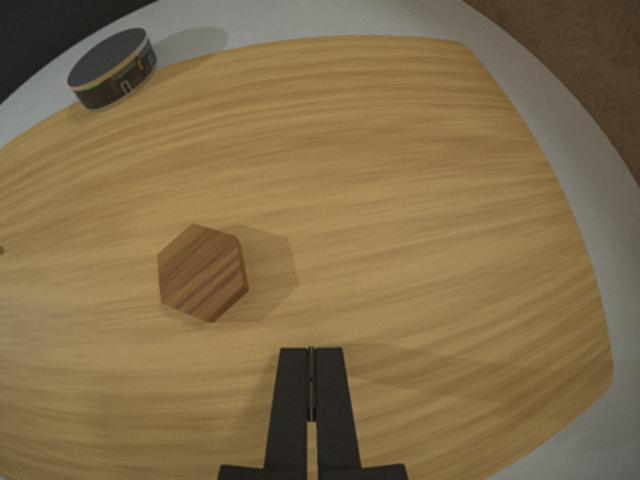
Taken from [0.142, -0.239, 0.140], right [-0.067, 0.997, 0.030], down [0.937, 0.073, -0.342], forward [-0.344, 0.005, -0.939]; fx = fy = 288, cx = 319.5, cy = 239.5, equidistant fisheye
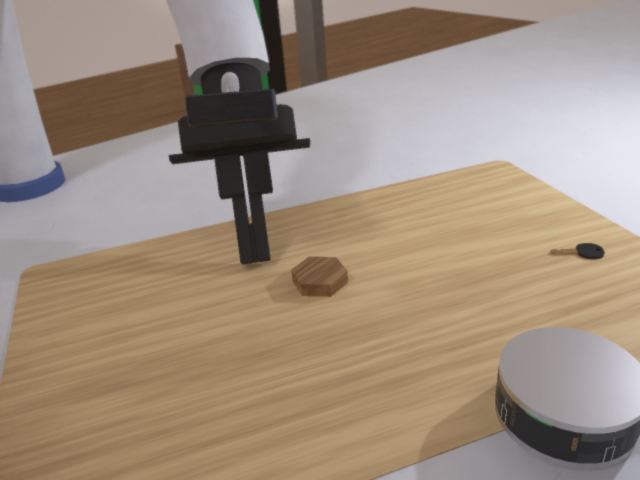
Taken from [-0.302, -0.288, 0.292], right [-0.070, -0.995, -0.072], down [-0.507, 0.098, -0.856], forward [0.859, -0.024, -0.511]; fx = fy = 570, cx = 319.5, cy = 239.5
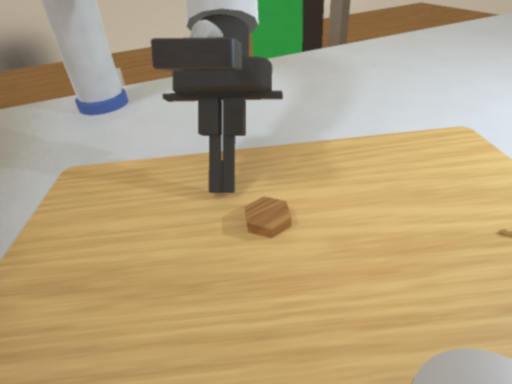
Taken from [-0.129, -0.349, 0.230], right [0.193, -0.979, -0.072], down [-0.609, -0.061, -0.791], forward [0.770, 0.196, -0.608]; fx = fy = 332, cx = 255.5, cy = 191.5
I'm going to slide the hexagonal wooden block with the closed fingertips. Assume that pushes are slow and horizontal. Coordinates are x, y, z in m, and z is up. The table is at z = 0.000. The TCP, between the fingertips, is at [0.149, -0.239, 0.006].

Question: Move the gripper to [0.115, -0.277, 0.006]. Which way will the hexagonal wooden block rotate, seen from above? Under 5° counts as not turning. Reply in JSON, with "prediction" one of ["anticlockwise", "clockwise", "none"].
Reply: {"prediction": "anticlockwise"}
